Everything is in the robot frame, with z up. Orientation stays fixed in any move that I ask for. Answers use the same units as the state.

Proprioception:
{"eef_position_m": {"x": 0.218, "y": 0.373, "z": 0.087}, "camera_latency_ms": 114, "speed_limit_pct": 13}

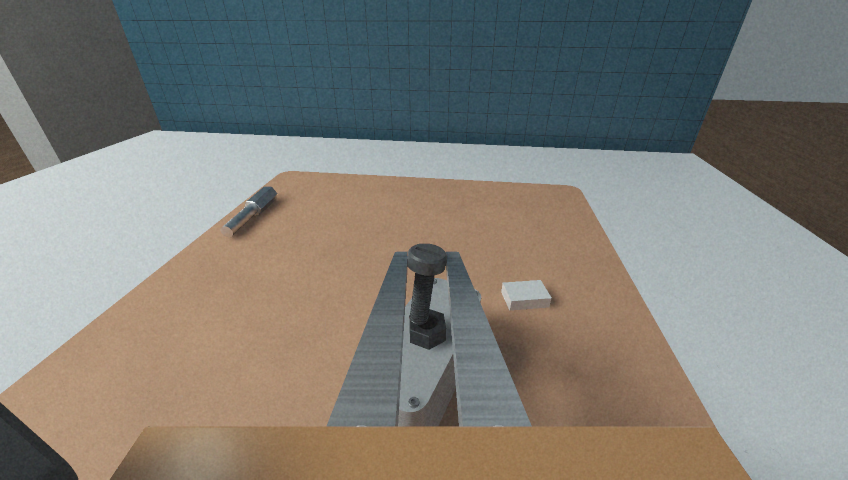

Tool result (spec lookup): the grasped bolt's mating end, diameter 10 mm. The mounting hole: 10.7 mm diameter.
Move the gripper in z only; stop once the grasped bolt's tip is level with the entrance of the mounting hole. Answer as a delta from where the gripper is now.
{"x": 0.000, "y": 0.000, "z": -0.002}
